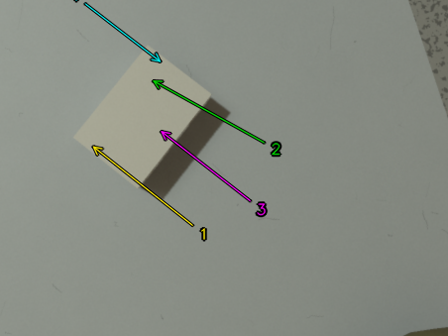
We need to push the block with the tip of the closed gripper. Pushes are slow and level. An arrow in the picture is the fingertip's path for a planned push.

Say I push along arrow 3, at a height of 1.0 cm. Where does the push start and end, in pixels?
From [250, 200] to [161, 131]

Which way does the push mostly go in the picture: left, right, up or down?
left

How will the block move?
It slides along with almost no turn.
